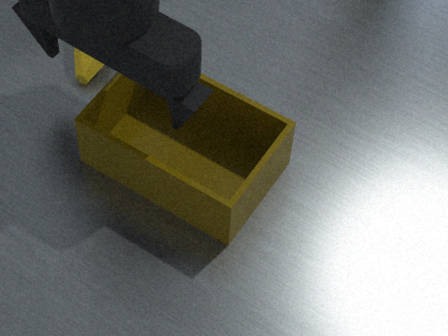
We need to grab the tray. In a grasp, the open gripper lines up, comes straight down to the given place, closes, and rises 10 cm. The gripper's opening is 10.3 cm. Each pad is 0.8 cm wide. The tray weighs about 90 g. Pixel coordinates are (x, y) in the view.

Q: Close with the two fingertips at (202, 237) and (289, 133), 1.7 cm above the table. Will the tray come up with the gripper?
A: Yes.
